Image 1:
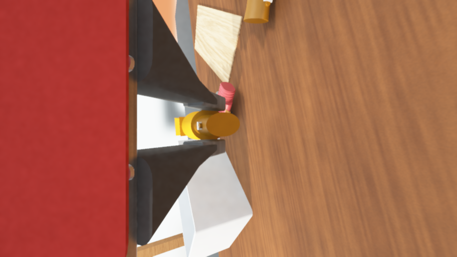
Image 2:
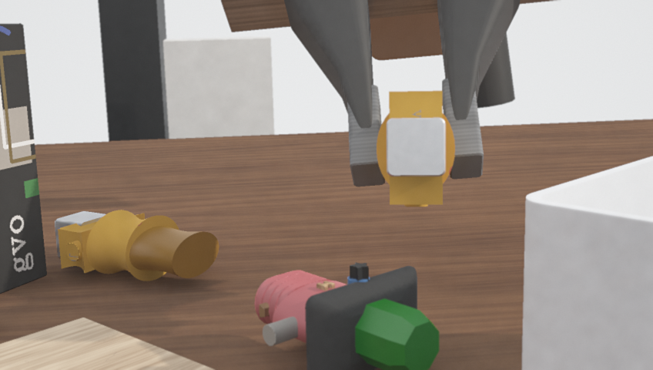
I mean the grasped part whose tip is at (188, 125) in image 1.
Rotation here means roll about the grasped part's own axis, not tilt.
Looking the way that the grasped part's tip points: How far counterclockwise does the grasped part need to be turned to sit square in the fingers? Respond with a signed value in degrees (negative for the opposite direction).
-4

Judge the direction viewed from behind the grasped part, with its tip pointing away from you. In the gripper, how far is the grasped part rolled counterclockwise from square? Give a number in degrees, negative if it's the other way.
4

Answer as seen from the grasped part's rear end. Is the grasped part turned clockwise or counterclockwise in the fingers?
counterclockwise
